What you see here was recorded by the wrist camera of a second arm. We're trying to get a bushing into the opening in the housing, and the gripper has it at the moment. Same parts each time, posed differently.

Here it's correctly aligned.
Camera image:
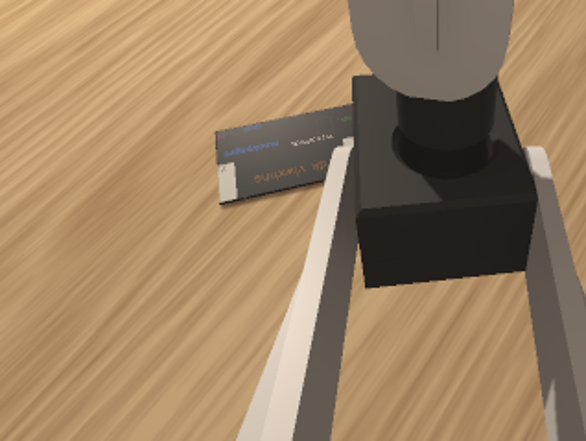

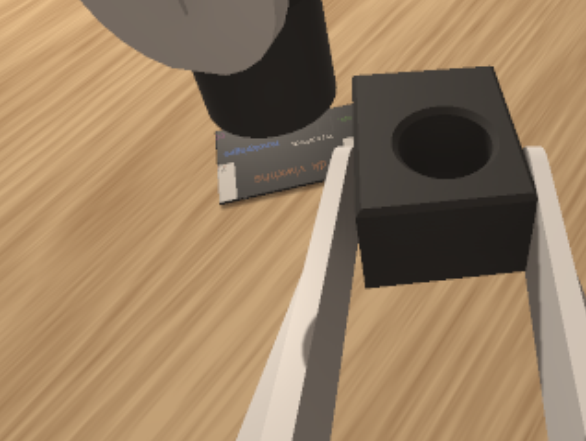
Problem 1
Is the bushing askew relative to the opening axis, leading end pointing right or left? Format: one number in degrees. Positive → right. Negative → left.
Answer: 1.1
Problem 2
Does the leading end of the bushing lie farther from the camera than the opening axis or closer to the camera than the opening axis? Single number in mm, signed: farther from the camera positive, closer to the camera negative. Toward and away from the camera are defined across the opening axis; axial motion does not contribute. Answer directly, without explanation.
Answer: -13
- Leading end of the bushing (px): (273, 93)
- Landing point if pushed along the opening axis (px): (299, 204)

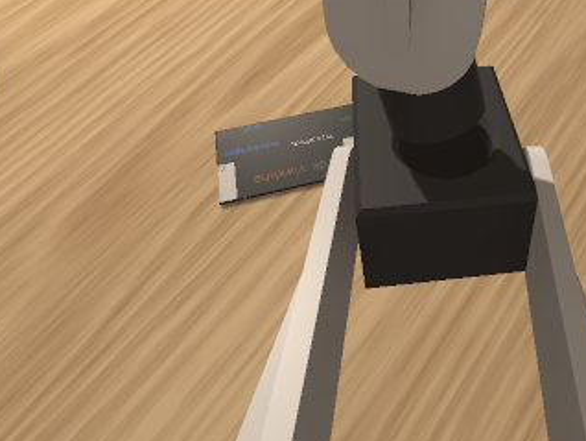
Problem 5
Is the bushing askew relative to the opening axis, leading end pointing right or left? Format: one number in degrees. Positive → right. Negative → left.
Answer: 13.7
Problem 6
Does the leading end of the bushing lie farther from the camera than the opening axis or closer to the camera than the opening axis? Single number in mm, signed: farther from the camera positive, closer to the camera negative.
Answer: -1
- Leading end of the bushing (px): (437, 114)
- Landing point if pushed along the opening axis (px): (437, 142)

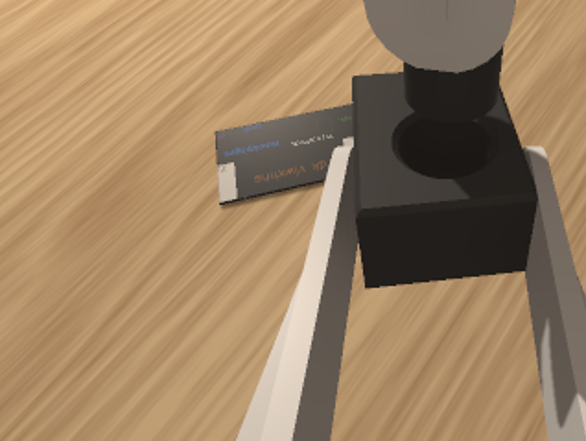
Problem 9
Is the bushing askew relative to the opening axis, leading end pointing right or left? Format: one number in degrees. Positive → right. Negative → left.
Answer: -0.8
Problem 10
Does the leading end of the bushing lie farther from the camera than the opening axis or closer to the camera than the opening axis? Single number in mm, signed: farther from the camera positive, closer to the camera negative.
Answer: 6
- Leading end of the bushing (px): (451, 92)
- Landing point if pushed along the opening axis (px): (450, 120)

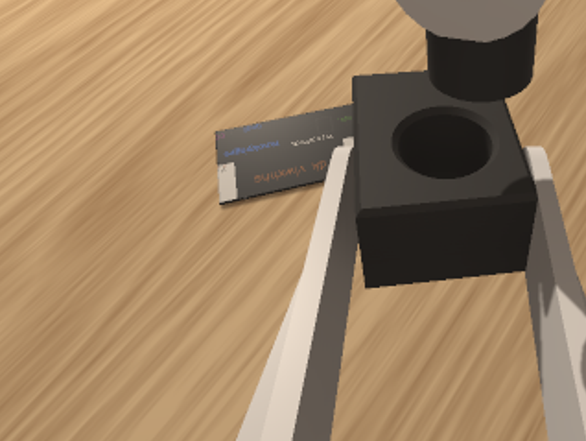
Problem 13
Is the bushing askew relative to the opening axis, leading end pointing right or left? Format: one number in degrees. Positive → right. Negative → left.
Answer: 2.4
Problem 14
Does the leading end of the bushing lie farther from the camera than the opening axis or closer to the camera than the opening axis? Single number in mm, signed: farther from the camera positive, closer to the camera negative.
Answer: 0
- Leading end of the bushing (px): (480, 70)
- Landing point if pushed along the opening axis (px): (475, 142)

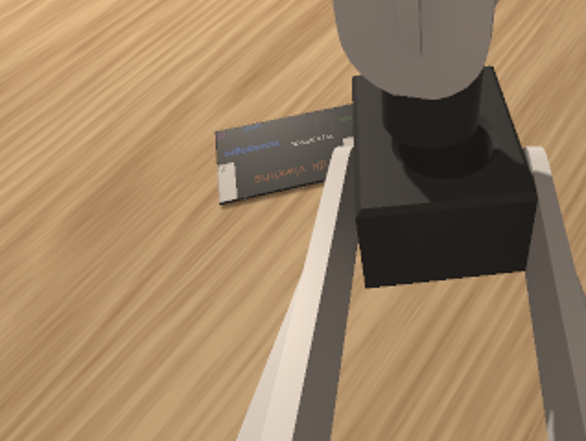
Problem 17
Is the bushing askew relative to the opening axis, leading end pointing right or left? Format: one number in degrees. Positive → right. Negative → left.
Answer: -2.1
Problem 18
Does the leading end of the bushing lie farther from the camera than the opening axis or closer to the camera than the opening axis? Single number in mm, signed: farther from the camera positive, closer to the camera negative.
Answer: 1
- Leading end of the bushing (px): (430, 117)
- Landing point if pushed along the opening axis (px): (430, 138)
